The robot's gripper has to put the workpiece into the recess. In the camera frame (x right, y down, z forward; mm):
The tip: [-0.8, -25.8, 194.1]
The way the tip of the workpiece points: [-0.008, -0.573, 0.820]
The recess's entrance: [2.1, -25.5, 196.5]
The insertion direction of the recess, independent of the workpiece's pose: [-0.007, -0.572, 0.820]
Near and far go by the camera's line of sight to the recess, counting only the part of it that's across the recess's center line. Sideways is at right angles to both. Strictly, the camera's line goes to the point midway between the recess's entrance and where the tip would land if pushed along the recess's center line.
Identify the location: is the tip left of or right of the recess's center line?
Left
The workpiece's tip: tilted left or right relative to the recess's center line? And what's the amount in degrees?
0°
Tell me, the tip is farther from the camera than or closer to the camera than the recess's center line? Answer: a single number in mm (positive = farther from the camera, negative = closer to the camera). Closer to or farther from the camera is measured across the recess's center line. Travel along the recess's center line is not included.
-2
